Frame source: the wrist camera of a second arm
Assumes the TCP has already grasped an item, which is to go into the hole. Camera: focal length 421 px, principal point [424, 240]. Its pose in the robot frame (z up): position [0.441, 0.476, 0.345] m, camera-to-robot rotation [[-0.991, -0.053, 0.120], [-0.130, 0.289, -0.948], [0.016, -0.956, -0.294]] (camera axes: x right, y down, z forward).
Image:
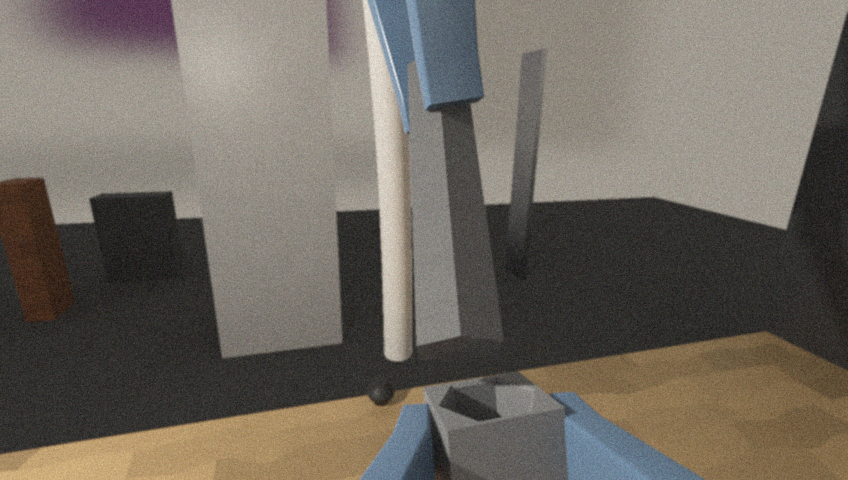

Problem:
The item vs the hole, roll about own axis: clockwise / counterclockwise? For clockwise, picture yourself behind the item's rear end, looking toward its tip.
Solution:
Counterclockwise
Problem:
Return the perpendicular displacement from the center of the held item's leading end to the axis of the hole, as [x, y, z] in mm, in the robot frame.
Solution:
[-7.3, -3.5, 0.2]
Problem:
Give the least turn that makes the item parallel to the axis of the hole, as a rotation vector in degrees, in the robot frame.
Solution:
[-33, -3, 4]
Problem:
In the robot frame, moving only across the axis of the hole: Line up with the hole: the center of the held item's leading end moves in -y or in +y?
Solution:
-y
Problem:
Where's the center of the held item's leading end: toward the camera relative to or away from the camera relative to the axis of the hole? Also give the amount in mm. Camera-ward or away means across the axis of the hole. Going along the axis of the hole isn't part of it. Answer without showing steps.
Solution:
Toward, 3.1 mm
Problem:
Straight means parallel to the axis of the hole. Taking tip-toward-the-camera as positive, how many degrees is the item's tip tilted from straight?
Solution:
33 degrees
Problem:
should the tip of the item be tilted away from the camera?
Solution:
yes
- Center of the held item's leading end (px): [459, 350]
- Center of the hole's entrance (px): [487, 396]
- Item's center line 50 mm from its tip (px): [447, 212]
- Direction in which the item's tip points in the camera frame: [0.04, 0.86, -0.50]
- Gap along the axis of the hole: 16.1 mm
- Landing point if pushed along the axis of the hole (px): [463, 402]
